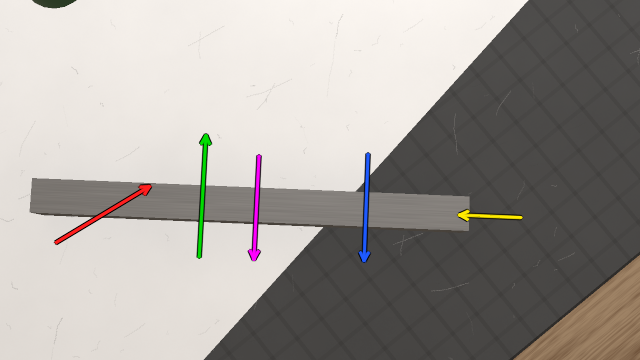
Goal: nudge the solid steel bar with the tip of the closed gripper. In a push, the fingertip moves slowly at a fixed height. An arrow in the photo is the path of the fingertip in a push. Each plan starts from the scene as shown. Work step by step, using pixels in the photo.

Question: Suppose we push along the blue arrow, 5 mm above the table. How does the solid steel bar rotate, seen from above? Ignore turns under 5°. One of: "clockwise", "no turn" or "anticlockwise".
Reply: Center of mass: (251, 206)
Path: (368, 154) to (364, 260)
Looking along the push, its line passes 69 mm left of the center of mass.
Pushing on the left turns it clockwise.
Answer: clockwise

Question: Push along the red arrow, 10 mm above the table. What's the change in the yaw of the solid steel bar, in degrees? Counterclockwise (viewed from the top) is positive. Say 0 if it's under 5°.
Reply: Center of mass: (251, 206)
Path: (56, 242) to (149, 186)
Looking along the push, its line passes 43 mm left of the center of mass.
Pushing on the left turns it clockwise.
Answer: -12

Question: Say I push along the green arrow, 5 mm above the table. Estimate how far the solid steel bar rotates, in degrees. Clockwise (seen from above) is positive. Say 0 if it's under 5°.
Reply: Center of mass: (251, 206)
Path: (199, 256) to (205, 135)
Looking along the push, its line passes 31 mm left of the center of mass.
Pushing on the left turns it clockwise.
Answer: 27
